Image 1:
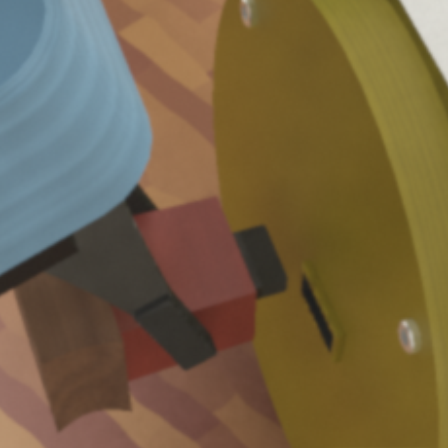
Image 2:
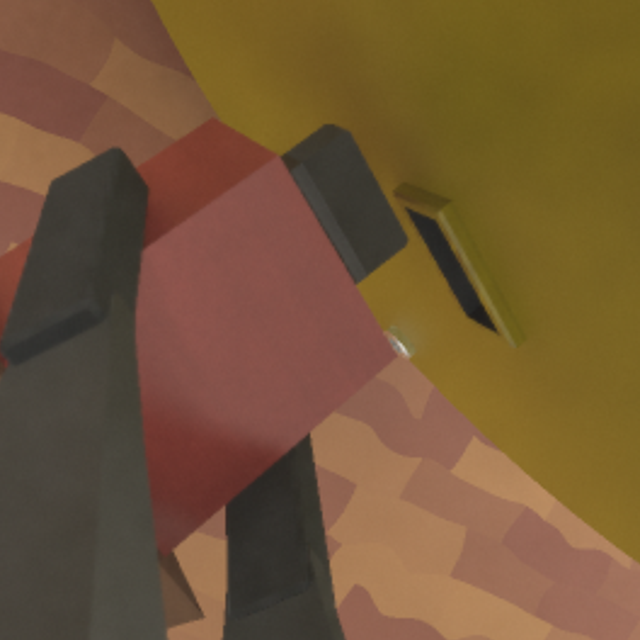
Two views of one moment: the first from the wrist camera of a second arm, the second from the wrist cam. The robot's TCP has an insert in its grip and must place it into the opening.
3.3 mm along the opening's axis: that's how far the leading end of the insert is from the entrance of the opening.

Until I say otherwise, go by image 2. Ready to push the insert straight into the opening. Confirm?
Not yet. Tilt the insert's rear end 2.0 degrees down in the image, pivoting on its leading end. Move the insert 12.9 mm down in the image and 9.1 mm away from the camera. Then guide it straight in.

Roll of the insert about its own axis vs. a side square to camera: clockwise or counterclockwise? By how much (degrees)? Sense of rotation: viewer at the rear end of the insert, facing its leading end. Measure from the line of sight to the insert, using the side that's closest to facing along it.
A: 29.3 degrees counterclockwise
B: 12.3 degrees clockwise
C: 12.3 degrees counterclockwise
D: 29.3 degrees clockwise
D
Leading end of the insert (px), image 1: (276, 257)
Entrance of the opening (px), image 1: (316, 312)
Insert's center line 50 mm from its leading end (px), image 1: (50, 321)
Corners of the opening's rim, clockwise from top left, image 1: (303, 271), (333, 336), (330, 354), (300, 290)
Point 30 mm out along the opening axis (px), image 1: (180, 350)
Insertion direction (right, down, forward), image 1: [0.95, -0.28, 0.12]
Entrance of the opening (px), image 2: (452, 271)
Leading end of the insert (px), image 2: (371, 182)
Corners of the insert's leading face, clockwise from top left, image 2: (332, 123), (349, 131), (409, 239), (390, 228)
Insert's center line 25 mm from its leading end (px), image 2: (177, 327)
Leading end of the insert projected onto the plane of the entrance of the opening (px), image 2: (394, 163)
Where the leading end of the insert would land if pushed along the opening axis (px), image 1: (290, 253)
